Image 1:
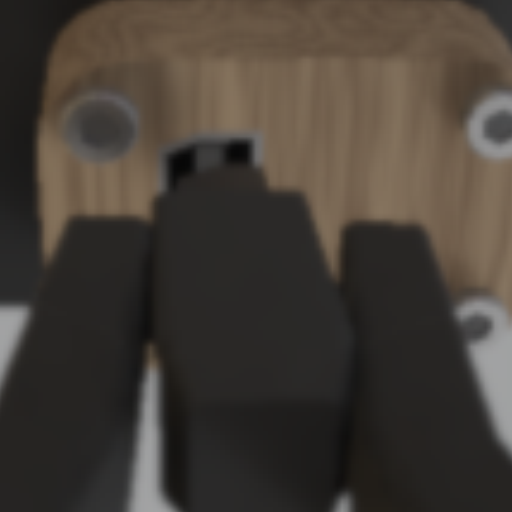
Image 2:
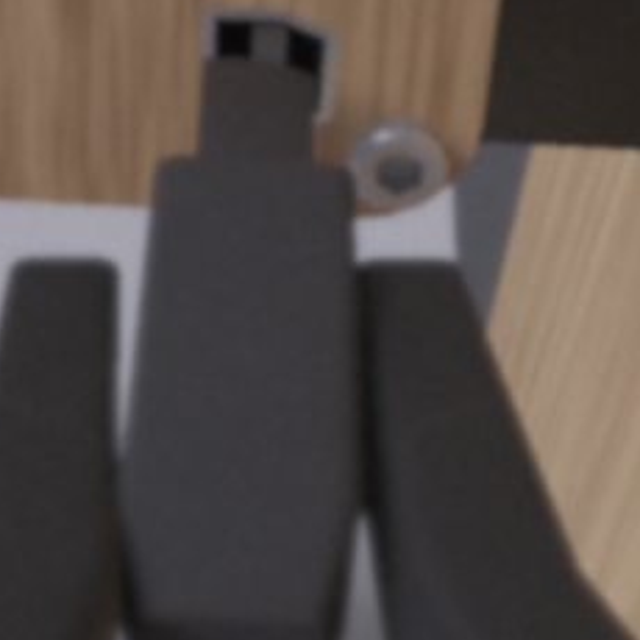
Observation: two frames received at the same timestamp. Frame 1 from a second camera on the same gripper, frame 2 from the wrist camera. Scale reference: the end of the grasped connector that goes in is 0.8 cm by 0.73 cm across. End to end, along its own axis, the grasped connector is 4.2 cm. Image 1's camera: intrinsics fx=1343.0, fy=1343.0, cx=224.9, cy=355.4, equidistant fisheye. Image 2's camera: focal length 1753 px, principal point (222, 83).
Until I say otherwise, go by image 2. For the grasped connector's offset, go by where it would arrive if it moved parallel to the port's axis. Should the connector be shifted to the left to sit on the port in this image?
No
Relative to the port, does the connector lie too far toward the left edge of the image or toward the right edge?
It lies too far toward the left edge.
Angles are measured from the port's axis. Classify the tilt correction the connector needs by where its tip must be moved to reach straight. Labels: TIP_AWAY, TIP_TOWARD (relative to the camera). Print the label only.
TIP_AWAY
